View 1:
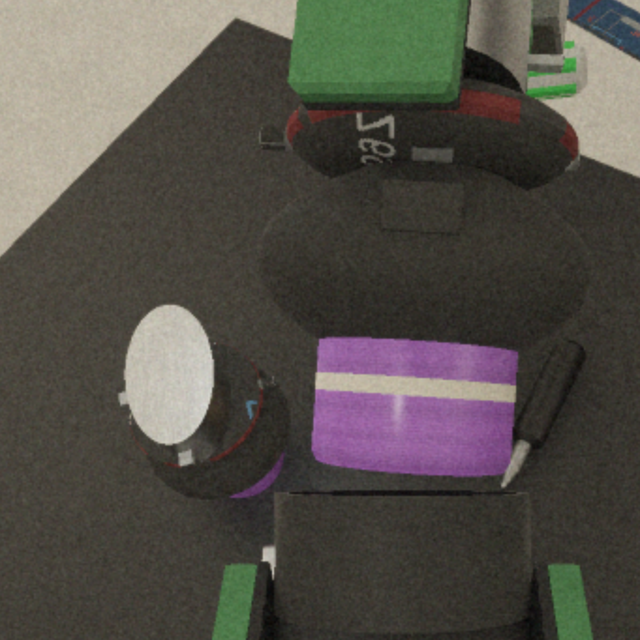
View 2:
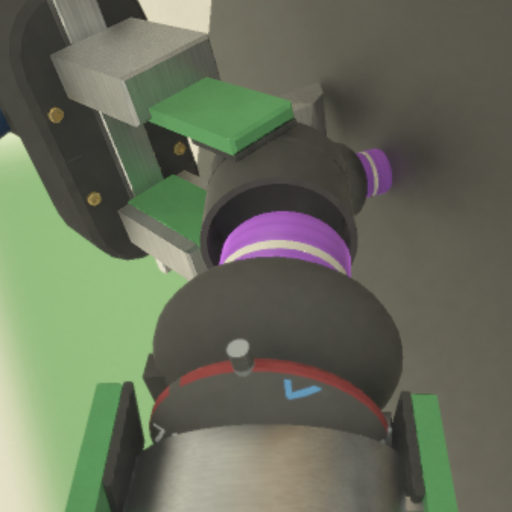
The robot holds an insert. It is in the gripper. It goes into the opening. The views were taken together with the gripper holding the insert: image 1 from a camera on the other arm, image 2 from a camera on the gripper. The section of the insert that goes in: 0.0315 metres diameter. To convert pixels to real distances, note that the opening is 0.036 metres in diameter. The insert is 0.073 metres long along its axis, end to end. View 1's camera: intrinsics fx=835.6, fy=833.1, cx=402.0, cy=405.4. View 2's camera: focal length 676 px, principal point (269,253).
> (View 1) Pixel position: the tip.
(410,464)
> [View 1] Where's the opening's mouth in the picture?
(402,492)
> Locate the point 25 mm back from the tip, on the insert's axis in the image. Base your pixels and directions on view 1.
(421,308)
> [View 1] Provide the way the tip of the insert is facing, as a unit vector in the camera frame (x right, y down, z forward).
[-0.07, 1.00, 0.01]
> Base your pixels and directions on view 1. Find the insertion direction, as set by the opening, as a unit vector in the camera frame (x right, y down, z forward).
[0.00, 1.00, -0.08]
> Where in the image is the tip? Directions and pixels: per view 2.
(286,259)
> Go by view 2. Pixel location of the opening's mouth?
(278,245)
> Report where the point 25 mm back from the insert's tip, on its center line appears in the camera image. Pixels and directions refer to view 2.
(278,336)
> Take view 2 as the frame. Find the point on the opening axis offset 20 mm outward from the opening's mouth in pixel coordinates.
(279,298)
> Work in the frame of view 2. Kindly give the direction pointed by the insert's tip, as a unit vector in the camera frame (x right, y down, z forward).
[0.08, -0.67, 0.74]
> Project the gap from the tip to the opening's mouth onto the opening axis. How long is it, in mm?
4.4 mm
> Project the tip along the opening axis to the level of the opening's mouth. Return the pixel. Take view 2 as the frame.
(286,248)
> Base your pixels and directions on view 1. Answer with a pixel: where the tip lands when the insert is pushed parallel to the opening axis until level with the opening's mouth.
(410,492)
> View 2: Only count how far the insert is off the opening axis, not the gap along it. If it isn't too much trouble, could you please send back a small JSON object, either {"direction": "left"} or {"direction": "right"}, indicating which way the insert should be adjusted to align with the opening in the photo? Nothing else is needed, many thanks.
{"direction": "left"}
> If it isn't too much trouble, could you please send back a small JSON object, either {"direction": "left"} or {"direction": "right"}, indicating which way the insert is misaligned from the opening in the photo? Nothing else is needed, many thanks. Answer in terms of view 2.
{"direction": "right"}
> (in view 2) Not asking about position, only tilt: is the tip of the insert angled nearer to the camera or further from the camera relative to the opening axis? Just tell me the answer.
nearer
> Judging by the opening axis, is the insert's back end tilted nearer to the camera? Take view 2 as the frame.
no
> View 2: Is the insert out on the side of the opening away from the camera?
Yes
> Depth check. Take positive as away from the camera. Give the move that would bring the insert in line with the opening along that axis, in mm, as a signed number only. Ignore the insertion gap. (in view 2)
-0.9
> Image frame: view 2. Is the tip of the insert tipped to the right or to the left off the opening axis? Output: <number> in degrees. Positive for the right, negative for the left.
4
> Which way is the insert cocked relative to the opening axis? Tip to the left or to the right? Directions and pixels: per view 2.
right
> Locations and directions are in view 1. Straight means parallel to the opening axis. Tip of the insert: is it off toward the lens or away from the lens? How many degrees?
Away from the lens, 5°
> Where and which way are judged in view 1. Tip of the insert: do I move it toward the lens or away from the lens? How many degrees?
Toward the lens, 5°
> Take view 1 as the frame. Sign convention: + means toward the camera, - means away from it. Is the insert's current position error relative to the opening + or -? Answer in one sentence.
The error is -.
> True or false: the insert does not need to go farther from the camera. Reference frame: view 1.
True
